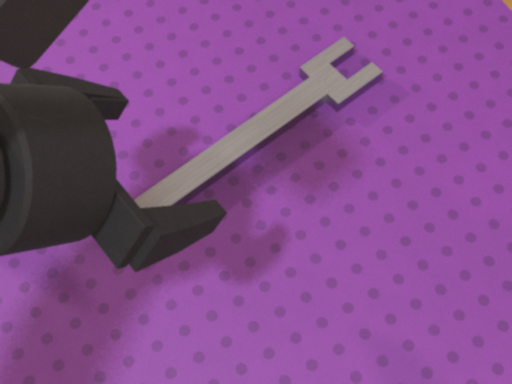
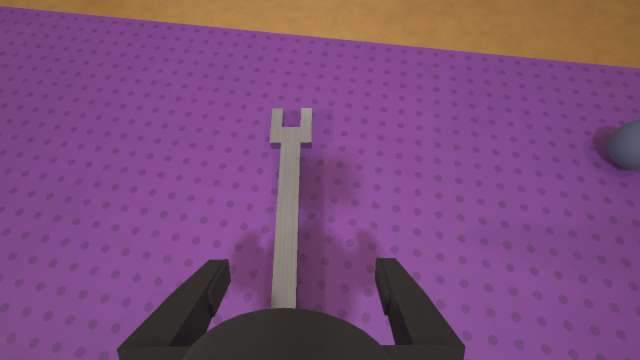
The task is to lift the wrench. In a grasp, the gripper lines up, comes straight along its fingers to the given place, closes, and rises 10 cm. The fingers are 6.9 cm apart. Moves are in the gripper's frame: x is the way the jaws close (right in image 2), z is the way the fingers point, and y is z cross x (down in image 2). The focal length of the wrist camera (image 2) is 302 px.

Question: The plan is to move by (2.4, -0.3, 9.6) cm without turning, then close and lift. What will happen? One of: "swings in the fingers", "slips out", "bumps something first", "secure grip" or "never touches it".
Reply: bumps something first
